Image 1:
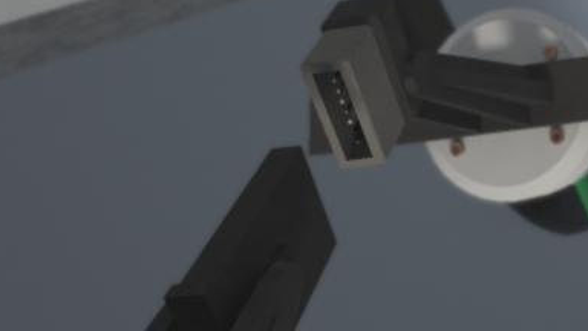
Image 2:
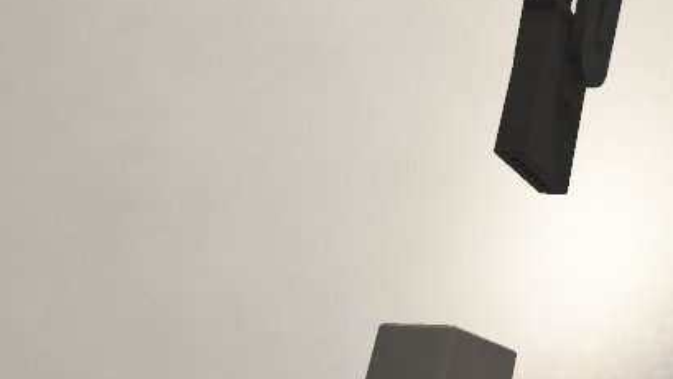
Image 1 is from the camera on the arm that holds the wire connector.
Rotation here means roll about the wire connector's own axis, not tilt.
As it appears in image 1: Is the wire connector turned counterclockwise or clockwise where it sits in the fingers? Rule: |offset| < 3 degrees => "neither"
counterclockwise
